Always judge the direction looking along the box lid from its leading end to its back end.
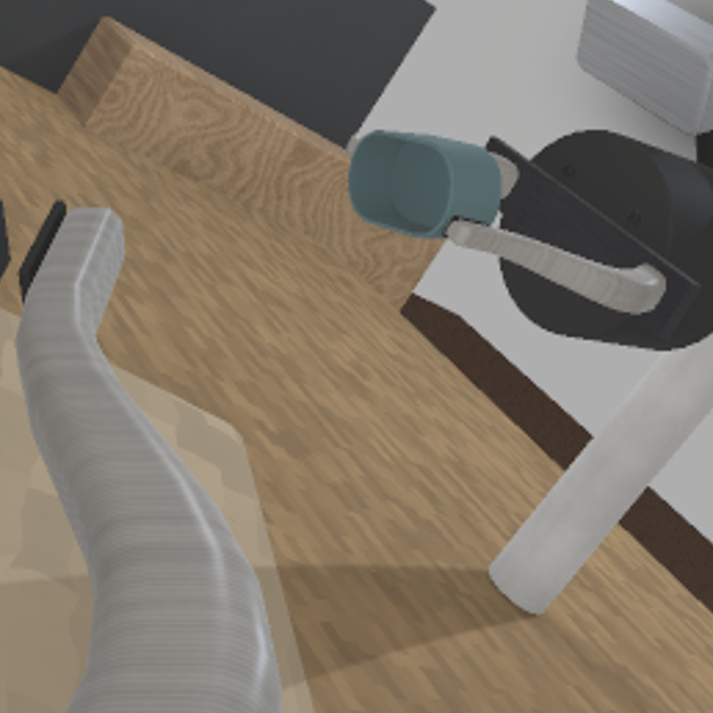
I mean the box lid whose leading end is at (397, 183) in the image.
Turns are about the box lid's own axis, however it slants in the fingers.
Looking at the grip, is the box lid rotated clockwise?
no
